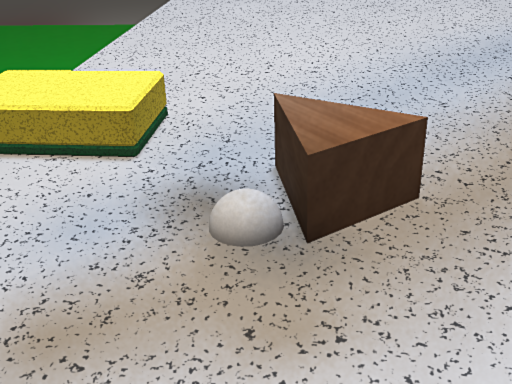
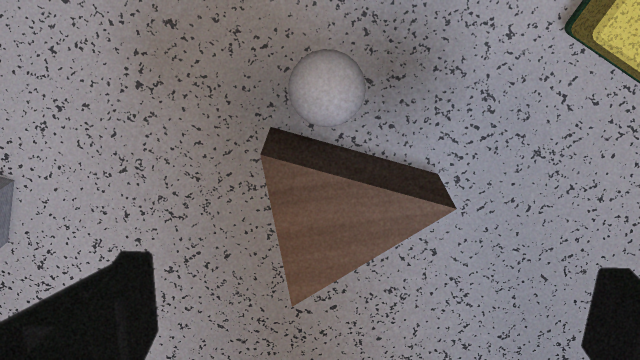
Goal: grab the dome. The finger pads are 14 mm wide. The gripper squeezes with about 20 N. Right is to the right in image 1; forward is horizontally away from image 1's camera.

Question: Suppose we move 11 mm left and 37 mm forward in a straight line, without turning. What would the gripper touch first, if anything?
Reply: Nothing
